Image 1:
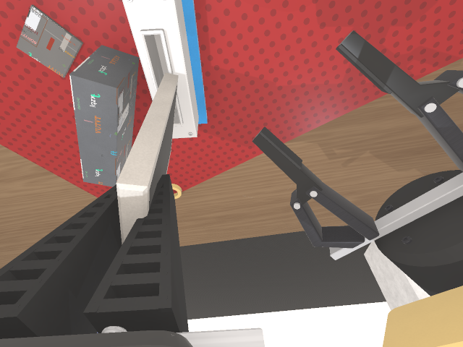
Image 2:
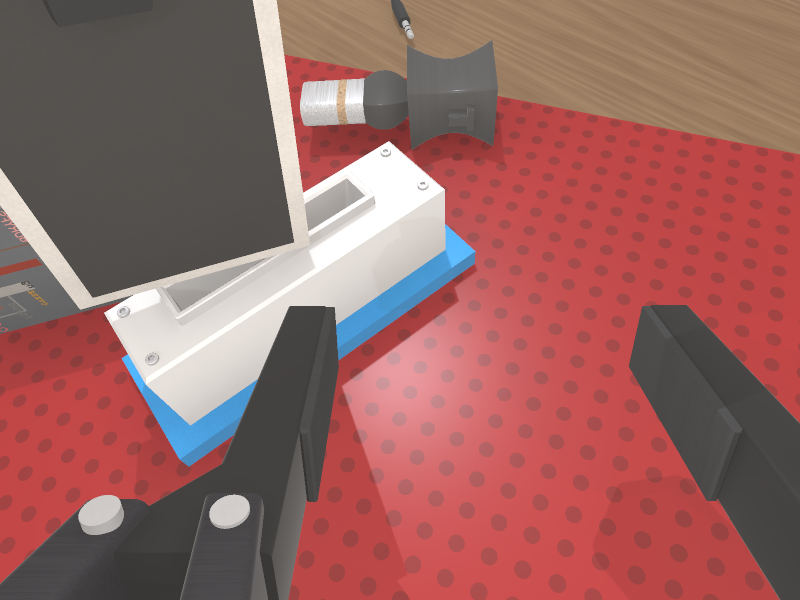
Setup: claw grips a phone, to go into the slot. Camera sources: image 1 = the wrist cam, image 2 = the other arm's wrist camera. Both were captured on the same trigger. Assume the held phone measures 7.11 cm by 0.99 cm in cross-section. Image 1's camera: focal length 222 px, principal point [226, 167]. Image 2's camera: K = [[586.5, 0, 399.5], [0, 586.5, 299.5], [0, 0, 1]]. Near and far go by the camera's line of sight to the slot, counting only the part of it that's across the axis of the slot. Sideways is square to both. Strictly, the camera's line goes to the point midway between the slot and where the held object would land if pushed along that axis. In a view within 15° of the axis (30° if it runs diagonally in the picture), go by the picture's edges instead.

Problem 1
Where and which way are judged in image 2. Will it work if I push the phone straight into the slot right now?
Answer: No. Tilt the phone's back end 7° left, pivoting on its leading end. Turn it 16° counterclockwise, as seen from its back end. Shift the phone 24.0 mm right and 2.2 mm to the far side. Then push it straight in.
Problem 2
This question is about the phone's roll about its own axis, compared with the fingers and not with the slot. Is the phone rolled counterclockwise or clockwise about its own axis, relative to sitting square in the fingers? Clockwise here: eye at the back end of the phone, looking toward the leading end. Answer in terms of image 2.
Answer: clockwise
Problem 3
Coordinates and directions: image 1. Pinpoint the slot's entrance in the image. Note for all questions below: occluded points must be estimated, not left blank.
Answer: [164, 86]
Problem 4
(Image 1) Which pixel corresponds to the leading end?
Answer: [168, 115]
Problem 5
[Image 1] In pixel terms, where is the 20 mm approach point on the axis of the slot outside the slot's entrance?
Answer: [160, 98]
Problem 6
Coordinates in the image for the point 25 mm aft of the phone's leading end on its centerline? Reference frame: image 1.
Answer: [164, 130]
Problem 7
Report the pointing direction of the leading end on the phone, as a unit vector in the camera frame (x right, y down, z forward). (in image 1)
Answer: [-0.08, -0.63, 0.77]
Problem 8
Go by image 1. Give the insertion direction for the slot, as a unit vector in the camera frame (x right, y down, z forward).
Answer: [-0.04, -0.71, 0.70]
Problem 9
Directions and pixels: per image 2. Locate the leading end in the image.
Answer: [198, 266]
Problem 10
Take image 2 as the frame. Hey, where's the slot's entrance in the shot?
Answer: [268, 238]
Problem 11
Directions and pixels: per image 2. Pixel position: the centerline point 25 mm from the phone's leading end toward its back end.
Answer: [176, 213]
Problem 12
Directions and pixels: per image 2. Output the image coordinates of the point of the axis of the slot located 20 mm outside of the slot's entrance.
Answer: [251, 198]
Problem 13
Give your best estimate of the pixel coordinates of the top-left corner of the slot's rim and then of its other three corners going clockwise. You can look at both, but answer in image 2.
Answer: [164, 286], [346, 176], [364, 193], [179, 309]
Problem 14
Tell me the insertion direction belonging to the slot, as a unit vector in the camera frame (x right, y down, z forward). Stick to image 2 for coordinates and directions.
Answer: [0.07, 0.53, 0.85]
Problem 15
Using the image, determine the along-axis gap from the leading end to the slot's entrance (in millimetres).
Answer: 4.8
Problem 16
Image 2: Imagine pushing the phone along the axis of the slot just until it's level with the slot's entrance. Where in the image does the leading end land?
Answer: [203, 275]
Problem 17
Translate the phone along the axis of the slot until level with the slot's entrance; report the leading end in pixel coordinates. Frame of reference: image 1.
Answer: [169, 112]
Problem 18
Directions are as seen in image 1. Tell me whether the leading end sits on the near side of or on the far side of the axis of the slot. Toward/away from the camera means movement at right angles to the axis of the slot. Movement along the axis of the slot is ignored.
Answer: far side
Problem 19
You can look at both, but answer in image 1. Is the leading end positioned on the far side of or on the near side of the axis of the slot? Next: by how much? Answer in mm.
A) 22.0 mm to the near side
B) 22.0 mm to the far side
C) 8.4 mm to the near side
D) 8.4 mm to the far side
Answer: B
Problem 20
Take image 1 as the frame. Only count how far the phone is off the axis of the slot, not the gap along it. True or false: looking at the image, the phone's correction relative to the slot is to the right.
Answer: False
